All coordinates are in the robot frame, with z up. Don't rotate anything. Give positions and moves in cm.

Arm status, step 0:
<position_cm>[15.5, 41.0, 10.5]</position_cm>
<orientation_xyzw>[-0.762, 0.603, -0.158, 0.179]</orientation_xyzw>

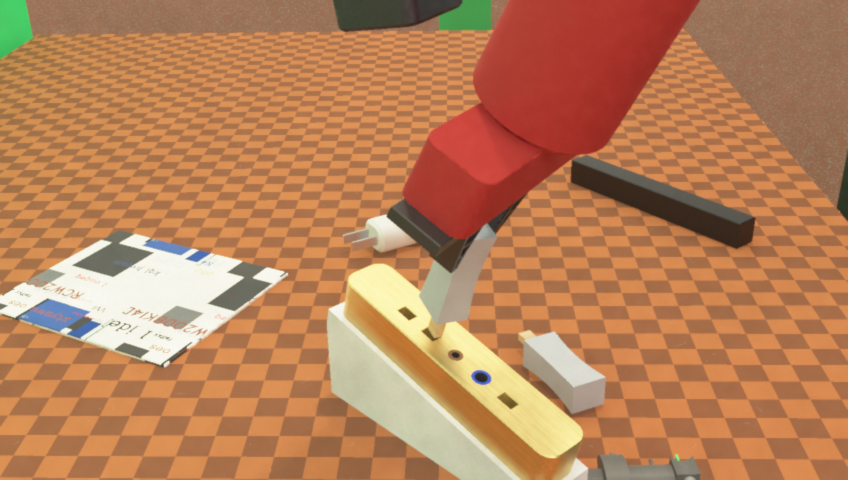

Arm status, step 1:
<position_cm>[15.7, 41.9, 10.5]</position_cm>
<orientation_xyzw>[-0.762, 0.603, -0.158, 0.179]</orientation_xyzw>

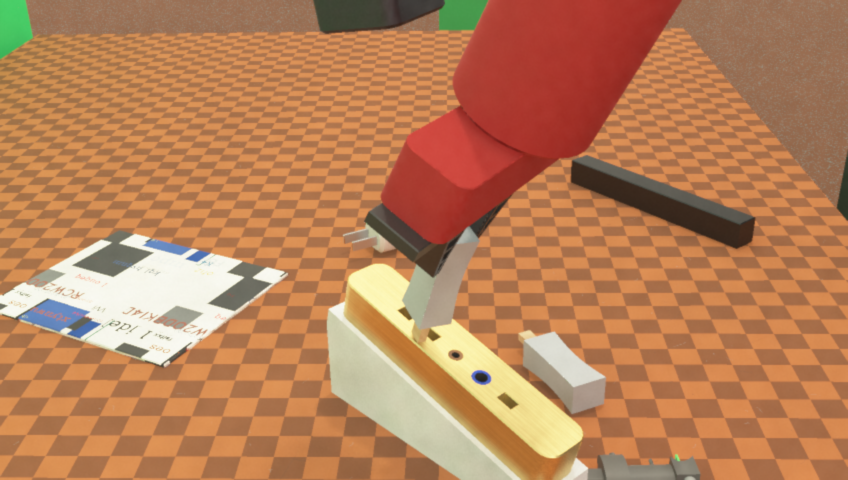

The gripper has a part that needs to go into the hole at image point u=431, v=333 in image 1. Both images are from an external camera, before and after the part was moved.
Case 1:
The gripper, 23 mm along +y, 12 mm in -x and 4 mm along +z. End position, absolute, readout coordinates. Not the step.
[14.5, 44.2, 10.9]
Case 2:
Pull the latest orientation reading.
[-0.762, 0.603, -0.158, 0.179]
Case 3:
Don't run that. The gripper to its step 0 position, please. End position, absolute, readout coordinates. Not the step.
[15.5, 41.0, 10.5]
